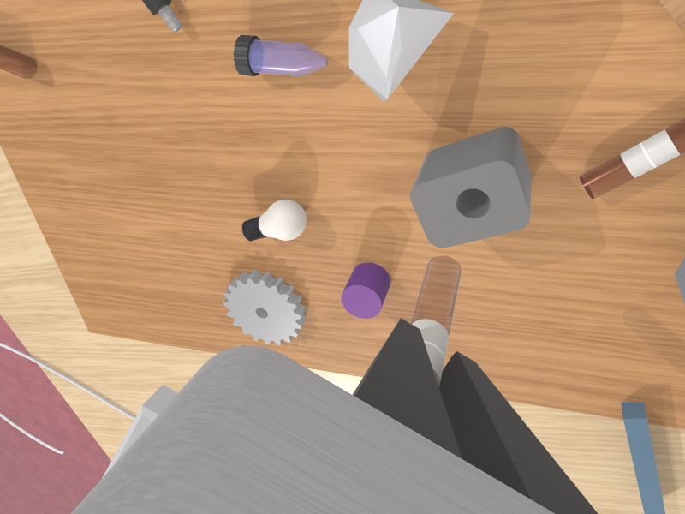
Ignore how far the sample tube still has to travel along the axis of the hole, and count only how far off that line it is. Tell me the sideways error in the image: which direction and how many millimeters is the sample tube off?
Left, 5 mm

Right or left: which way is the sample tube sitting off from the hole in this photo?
left

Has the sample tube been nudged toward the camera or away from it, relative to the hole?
Away from it

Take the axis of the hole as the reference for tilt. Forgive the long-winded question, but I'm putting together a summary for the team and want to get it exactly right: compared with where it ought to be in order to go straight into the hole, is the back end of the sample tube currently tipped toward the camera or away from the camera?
Toward

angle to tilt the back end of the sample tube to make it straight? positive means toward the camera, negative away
-1.8°

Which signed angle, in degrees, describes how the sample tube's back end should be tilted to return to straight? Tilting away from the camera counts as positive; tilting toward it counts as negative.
+1.8°
